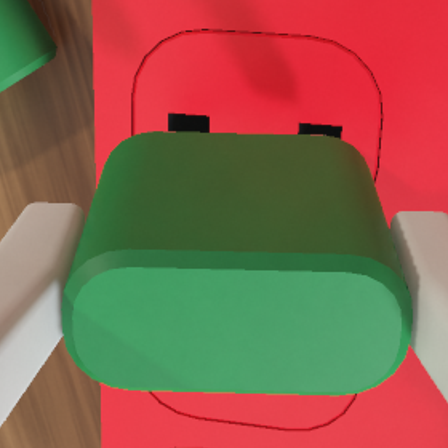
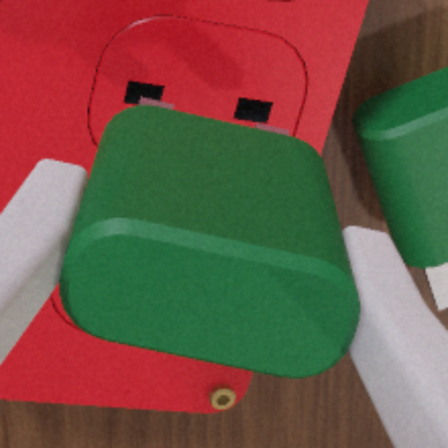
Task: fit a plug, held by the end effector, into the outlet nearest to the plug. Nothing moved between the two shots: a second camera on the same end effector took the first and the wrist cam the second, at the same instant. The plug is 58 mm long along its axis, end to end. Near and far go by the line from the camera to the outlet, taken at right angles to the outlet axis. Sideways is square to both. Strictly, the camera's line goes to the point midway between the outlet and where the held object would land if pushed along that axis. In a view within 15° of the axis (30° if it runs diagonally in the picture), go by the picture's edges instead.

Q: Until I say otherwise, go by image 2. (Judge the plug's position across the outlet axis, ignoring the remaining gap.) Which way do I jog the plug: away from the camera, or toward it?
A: toward
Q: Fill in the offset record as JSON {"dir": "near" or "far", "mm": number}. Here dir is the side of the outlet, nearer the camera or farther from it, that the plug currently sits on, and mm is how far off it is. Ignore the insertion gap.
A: {"dir": "far", "mm": 1}
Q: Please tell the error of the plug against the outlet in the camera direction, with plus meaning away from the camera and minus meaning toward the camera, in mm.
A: +1 mm
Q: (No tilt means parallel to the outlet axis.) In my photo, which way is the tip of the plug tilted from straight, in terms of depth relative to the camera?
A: Away from the camera
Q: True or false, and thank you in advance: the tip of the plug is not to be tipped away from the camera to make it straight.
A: True
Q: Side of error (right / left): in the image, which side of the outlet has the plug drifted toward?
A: Right
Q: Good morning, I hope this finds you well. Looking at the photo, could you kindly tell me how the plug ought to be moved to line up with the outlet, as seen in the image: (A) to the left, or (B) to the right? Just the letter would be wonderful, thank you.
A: A
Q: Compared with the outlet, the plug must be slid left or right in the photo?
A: Left
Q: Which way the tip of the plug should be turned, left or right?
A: It should be turned to the left.
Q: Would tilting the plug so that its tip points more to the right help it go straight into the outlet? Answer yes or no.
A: no
